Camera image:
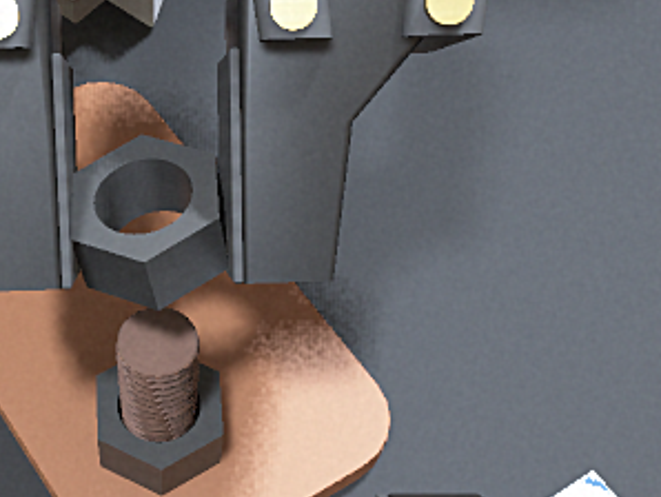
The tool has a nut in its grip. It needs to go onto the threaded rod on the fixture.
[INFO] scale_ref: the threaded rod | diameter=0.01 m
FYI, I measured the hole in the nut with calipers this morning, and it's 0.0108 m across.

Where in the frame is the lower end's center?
[157, 247]
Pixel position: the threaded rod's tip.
[157, 339]
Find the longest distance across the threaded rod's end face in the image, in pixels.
81 px
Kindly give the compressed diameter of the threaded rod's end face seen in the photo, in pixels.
70 px
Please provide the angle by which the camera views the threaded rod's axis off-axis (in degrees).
31 deg
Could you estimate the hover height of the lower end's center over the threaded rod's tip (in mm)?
10 mm
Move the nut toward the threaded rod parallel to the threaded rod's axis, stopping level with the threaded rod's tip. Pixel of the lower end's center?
[158, 296]
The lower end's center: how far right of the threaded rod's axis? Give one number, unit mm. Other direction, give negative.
0
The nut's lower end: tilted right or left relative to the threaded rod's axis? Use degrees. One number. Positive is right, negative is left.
10
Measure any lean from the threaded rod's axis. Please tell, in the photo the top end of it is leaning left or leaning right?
left
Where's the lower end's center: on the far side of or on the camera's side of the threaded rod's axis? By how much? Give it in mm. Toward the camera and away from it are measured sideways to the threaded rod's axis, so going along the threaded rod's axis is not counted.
far side, 6 mm
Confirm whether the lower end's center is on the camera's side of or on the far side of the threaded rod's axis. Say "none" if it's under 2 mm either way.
far side
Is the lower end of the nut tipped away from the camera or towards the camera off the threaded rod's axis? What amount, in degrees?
towards, 6 deg
